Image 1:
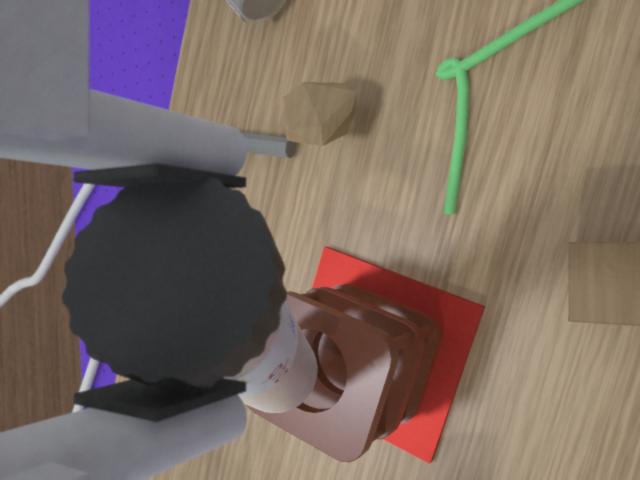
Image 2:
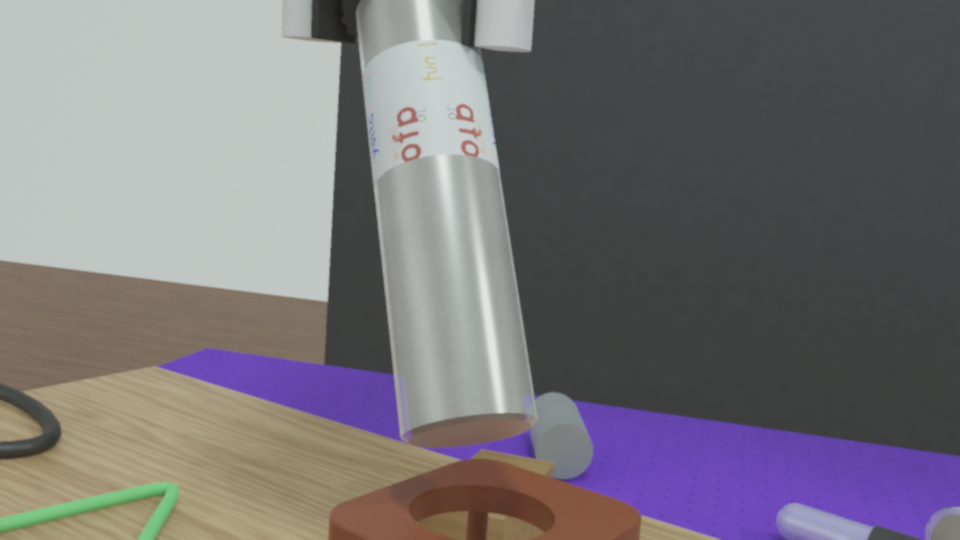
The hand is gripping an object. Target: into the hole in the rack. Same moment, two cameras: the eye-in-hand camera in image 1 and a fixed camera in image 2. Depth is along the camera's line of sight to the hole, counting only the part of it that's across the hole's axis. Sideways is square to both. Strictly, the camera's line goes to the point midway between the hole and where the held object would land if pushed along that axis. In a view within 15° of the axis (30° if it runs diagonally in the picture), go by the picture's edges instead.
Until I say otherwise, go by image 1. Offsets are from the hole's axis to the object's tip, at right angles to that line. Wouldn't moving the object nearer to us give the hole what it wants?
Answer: Yes
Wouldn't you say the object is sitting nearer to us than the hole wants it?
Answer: No
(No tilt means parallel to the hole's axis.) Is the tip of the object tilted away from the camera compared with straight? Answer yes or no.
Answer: yes
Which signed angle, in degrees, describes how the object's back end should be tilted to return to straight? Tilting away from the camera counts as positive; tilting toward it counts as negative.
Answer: +29°
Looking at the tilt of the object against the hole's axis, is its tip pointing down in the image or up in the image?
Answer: down
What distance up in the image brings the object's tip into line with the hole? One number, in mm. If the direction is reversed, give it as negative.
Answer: -4
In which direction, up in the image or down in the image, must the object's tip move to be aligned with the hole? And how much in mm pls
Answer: down, 4 mm
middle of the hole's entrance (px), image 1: (309, 370)
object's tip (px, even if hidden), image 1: (276, 370)
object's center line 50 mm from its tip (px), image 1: (247, 343)
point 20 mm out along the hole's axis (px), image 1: (279, 382)
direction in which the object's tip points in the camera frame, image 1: [0.09, 0.34, 0.94]
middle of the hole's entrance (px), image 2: (482, 511)
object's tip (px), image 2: (470, 434)
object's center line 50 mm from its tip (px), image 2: (440, 208)
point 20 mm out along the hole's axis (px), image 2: (489, 417)
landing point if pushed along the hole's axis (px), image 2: (464, 514)
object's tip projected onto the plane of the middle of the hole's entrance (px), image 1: (302, 362)
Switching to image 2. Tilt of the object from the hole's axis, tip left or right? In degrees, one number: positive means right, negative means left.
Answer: 12
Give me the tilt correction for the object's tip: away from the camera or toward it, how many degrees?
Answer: Away from the camera, 28°
